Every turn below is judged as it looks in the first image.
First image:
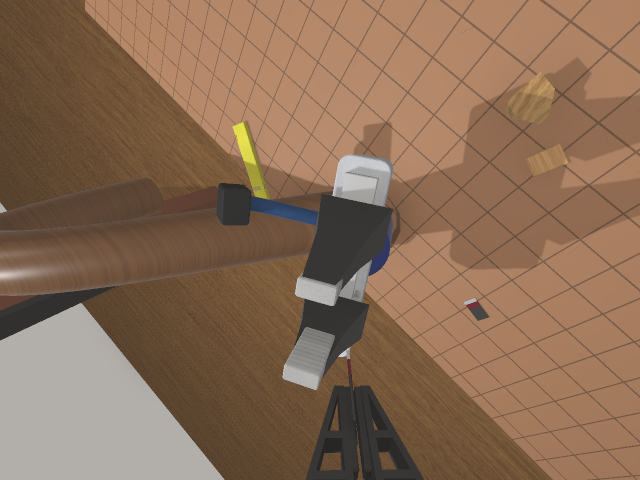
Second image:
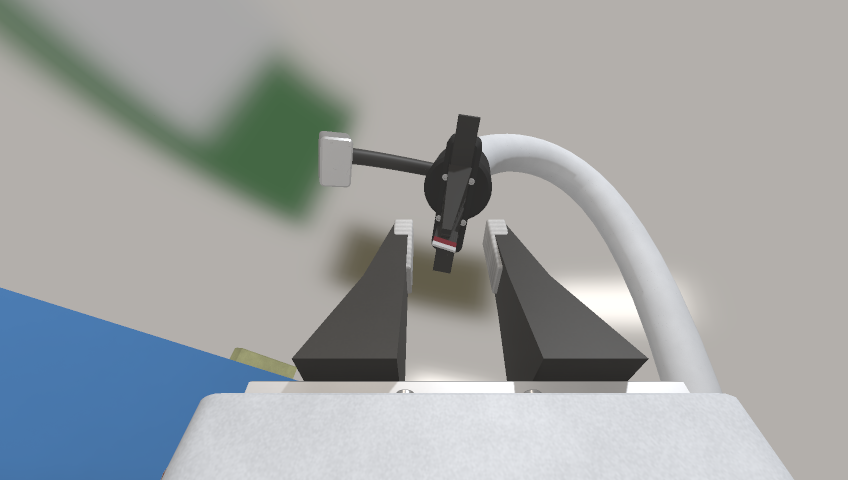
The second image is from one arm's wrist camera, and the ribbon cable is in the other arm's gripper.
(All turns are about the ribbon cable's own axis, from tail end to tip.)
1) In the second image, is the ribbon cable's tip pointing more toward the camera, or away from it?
toward
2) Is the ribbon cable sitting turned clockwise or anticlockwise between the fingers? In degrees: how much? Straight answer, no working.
8.4° anticlockwise
